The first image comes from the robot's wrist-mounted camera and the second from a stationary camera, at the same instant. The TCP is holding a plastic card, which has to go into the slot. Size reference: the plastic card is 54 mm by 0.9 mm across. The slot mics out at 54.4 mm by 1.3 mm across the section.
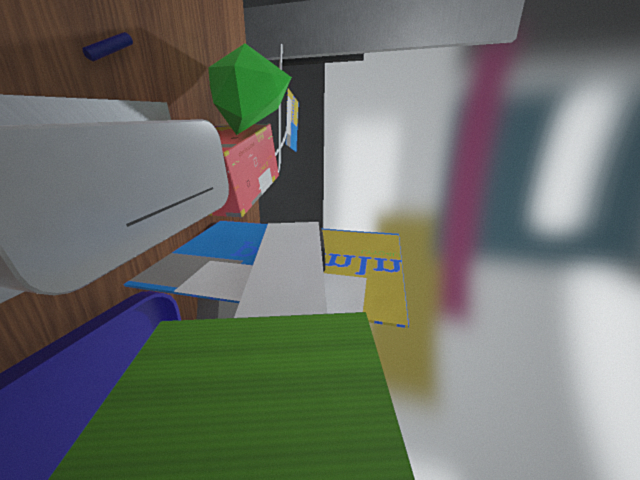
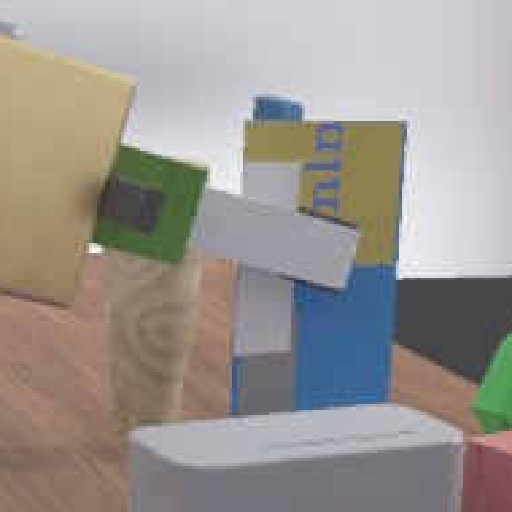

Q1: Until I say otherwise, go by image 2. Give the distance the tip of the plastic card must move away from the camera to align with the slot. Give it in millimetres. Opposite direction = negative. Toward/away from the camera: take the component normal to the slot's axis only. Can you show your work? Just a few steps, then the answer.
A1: Image 2: tip at [311, 409], slot at [342, 439]
Image 1: tip at [183, 246], slot at [178, 202]
Let g be the gap along the axis, d the offset away from image 2's camera, and s the offset to the right in image 2
s ≈ -9.9 mm
In image 2 it looks 8.3 mm out along the axis: 0.96 g + 0.27 d = 8.3
In image 1 it looks 17.4 mm across the axis (down is positive): -0.98 d + 0.2 s = 17.4
Solving: g = 14.2 mm, d = -19.8 mm
Answer: +19.8
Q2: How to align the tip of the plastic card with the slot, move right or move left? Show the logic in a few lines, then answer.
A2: Tip at [311, 409], slot at [342, 439]
Gap along the axis ≈ 14.1 mm
Pushed straight in, it lands at [308, 455]
Its miss has a component of 32.8 px left
Scale that way ≈ 3.3 px/mm
Offset = 32.8 / 3.3 = 9.9 mm
Answer: Right
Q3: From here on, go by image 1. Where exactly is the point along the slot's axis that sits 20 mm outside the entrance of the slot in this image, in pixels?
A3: [216, 205]
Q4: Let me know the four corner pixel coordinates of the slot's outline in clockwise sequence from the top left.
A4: [128, 222], [211, 187], [212, 189], [129, 226]
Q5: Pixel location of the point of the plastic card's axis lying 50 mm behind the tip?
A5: [300, 257]
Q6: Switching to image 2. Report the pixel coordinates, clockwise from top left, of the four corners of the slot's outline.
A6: [266, 447], [411, 431], [414, 432], [268, 448]
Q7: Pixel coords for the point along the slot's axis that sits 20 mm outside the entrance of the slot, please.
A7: [346, 376]
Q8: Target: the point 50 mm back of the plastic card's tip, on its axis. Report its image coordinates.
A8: [321, 244]
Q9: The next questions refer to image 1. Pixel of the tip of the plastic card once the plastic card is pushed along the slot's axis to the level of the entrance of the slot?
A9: [154, 243]
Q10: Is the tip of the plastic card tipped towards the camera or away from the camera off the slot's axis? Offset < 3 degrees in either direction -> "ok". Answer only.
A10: ok
